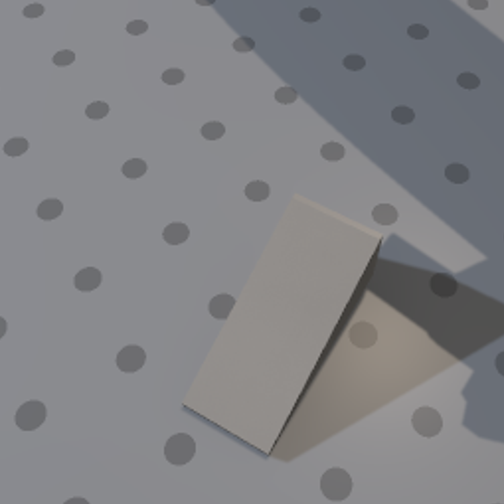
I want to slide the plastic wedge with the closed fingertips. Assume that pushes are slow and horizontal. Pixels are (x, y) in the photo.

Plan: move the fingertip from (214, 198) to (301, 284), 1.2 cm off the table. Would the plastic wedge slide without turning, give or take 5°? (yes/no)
no
